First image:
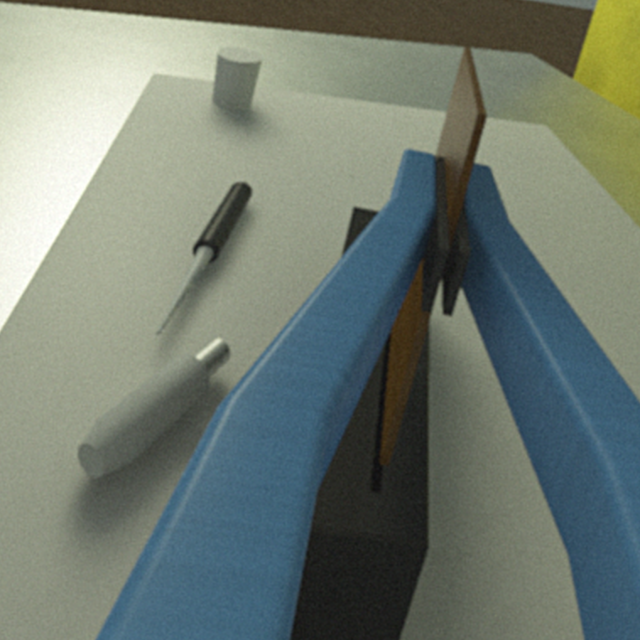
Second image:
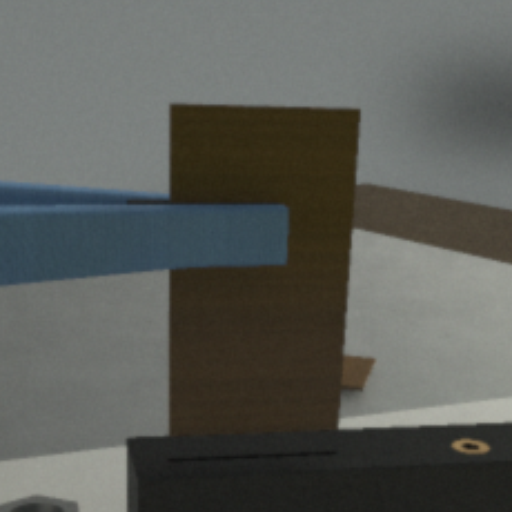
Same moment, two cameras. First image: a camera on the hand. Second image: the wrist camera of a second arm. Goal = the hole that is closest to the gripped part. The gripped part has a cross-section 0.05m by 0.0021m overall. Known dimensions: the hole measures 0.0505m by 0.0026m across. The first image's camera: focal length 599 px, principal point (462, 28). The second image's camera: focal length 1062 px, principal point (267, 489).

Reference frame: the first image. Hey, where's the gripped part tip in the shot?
(391, 378)

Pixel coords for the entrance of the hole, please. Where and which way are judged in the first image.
(384, 401)

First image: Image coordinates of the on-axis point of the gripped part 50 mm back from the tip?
(434, 218)

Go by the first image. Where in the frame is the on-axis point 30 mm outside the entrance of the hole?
(409, 309)

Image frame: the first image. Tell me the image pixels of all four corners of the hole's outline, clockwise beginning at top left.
(386, 333), (394, 334), (381, 492), (370, 491)

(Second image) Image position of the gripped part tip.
(254, 432)

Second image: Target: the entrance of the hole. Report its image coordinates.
(253, 456)

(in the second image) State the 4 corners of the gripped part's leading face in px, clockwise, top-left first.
(168, 434), (336, 427), (338, 430), (169, 436)

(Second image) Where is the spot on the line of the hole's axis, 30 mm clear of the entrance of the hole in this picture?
(257, 357)

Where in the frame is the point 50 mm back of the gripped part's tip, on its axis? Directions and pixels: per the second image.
(260, 259)

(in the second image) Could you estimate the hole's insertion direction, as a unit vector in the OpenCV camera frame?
[-0.04, 0.92, 0.40]

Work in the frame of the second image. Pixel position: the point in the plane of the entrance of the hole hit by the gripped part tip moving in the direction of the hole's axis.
(253, 456)

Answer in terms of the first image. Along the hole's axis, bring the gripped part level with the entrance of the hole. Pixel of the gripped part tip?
(384, 401)

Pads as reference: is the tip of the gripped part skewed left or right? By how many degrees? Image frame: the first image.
0°

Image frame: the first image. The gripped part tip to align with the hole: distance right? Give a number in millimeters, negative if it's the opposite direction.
0

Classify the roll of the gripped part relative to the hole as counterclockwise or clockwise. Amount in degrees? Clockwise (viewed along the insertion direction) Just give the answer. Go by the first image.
0°
